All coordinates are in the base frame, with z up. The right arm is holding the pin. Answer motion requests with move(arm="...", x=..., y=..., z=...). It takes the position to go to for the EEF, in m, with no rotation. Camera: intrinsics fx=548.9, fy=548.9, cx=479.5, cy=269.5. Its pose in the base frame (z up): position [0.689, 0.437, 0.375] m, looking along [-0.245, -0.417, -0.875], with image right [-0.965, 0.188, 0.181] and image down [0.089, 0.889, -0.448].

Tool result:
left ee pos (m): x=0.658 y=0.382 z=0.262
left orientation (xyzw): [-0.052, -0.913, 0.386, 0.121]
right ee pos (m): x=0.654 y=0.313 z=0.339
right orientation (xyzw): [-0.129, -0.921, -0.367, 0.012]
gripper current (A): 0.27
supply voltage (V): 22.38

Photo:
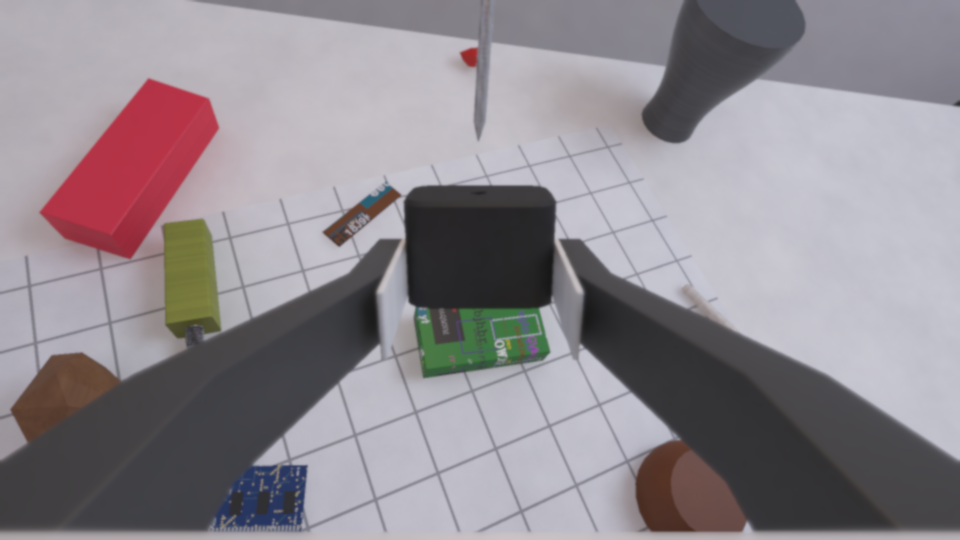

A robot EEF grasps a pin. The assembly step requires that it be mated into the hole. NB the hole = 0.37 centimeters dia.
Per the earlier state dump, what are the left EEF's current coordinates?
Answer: x=0.658 y=0.382 z=0.262

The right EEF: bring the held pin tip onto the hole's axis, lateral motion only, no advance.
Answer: move(arm="right", x=0.654, y=0.312, z=0.338)

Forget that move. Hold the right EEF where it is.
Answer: move(arm="right", x=0.654, y=0.313, z=0.339)

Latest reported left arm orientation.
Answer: [-0.052, -0.913, 0.386, 0.121]
